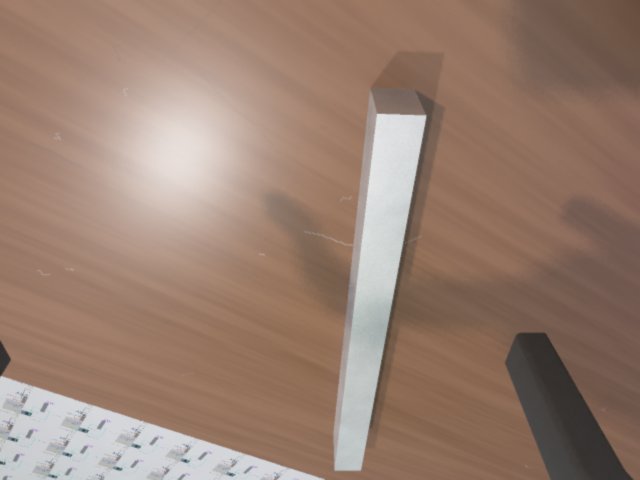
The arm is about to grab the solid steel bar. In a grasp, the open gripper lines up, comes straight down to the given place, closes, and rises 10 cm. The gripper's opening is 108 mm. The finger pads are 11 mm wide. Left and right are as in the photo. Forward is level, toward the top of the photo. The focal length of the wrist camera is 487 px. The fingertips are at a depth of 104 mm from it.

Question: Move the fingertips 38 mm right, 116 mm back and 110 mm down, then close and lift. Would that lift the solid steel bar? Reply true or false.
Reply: true

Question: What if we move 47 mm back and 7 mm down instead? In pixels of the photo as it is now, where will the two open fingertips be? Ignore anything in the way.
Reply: (81, 437) and (461, 439)

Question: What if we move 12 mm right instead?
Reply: (59, 344) and (563, 349)

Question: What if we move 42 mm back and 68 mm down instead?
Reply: (139, 278) and (426, 281)

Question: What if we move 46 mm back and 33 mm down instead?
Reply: (111, 360) and (444, 363)

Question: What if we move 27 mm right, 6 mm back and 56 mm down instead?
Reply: (190, 217) and (533, 222)
